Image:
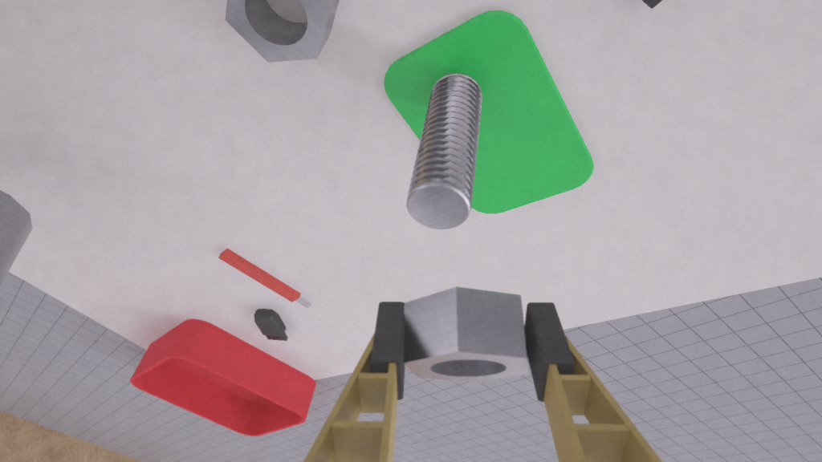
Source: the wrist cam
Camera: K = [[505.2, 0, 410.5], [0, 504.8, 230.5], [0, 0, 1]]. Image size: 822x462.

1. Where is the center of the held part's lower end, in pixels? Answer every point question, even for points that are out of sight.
[465, 309]
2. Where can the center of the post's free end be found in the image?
[437, 208]
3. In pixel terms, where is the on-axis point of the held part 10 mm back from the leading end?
[467, 343]
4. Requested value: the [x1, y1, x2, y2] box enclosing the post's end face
[408, 186, 468, 229]
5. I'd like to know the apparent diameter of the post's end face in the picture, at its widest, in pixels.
61 px
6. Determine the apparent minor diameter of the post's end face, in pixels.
43 px
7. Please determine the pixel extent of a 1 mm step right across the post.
3.3
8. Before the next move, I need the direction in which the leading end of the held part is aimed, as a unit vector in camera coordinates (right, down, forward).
[0.02, -0.88, 0.47]
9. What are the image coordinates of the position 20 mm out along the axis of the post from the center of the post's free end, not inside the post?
[429, 260]
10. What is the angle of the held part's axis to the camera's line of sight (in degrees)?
71°
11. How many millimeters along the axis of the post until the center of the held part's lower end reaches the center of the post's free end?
23.4 mm
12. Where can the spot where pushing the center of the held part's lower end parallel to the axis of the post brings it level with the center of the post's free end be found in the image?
[471, 248]
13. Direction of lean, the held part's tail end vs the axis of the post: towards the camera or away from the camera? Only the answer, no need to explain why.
Away
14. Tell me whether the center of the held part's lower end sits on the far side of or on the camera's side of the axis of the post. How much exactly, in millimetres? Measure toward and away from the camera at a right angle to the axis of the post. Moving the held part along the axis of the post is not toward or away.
Far side, 15.9 mm
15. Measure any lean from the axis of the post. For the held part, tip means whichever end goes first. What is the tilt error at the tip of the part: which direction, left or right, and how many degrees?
Left, 8°
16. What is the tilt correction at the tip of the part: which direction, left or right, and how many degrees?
Right, 8°
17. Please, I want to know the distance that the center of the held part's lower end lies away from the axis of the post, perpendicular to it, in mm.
19.9 mm
